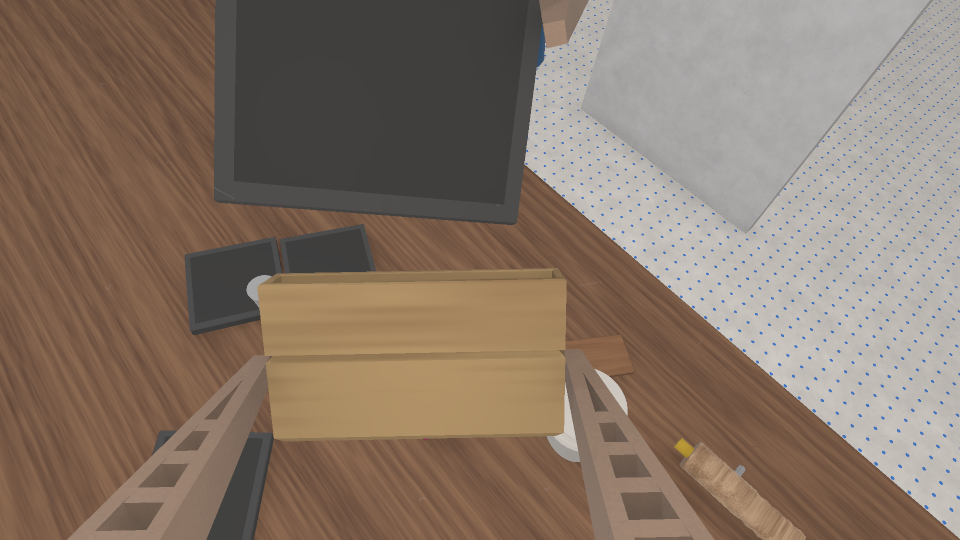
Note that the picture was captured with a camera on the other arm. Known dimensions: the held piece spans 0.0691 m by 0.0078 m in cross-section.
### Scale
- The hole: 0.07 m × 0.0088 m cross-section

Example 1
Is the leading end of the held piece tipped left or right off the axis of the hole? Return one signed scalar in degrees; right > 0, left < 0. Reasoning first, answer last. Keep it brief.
Leading end at (374, 212)
30 mm back along its center line: (384, 81)
If it were straight, that would be at (366, 80)
The difference has a component of 17.3 px right
At about 4.48 px/mm, that's 17.3 / 4.48 = 3.9 mm
Its tail end leans asin(3.9 / 30) = 7° that way, so its leading end points left
Final answer: -7
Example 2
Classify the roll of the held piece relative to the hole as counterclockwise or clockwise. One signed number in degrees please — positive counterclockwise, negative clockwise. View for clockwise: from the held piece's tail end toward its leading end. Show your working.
Across its leading end, its midline runs from (220, 200) to (509, 223)
Matched to the hole, that would run from (232, 197) to (515, 228)
So it's rolled about 14° counterclockwise
Final answer: 14
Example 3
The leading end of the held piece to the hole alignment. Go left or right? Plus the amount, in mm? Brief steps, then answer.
Leading end at (374, 212), hole at (414, 276)
Gap along the axis ≈ 16.4 mm
Pushed straight in, it lands at (378, 279)
Its miss has a component of 36.0 px left
Scale that way ≈ 4.08 px/mm
Offset = 36.0 / 4.08 = 8.8 mm
Final answer: Right, 8.8 mm
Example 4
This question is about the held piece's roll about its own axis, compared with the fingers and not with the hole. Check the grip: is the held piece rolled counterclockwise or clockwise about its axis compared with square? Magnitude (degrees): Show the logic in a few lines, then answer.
Across its leading end, its midline runs from (220, 200) to (509, 223)
Square in the fingers, that would run from (242, 195) to (515, 231)
So it's rolled about 23° counterclockwise
Final answer: Counterclockwise, 23 degrees
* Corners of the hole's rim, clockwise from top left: (268, 283), (280, 274), (552, 269), (557, 277)
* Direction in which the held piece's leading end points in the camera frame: [-0.11, 0.97, 0.22]
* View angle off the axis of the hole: 77 degrees
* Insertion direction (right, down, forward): [0.02, 0.98, 0.22]
